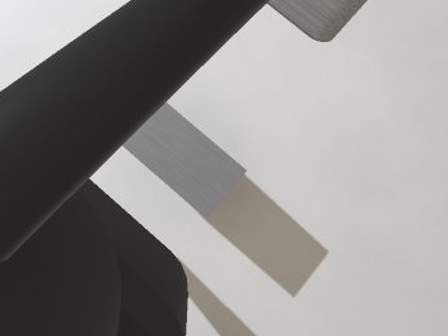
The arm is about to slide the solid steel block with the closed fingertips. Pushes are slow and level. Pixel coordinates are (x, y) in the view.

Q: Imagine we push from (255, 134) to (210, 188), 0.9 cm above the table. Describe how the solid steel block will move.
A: It slides, and turns clockwise by about 35° (seen from above).
